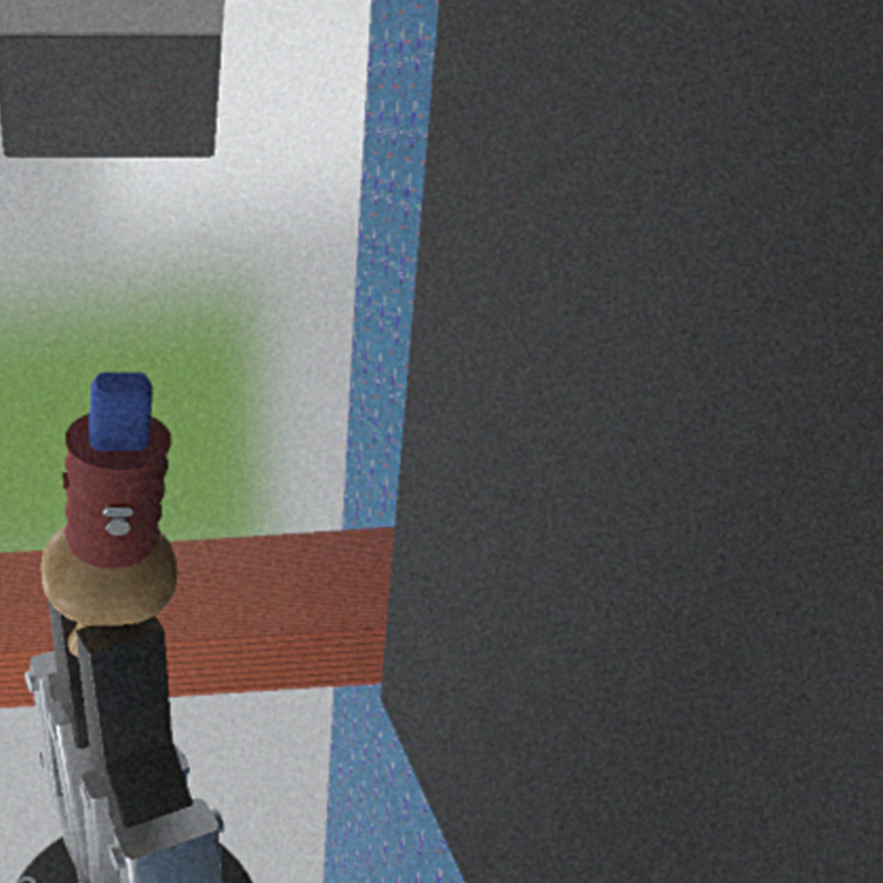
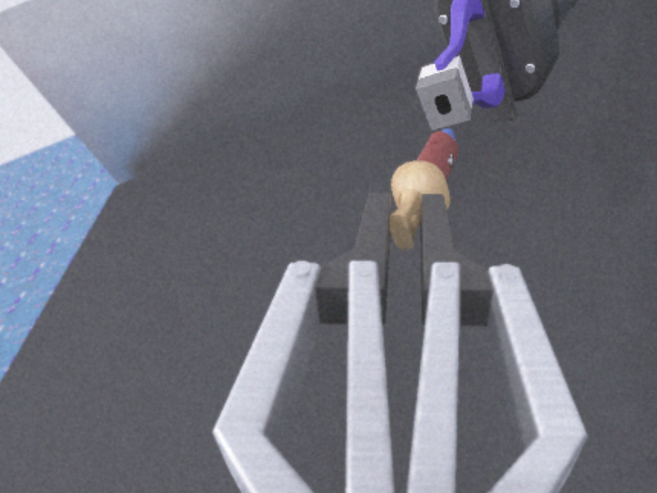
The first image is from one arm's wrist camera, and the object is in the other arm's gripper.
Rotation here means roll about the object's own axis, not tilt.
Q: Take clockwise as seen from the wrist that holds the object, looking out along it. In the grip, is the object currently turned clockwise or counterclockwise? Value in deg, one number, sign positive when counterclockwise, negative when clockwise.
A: 17.0

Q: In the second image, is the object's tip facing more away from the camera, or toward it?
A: Away
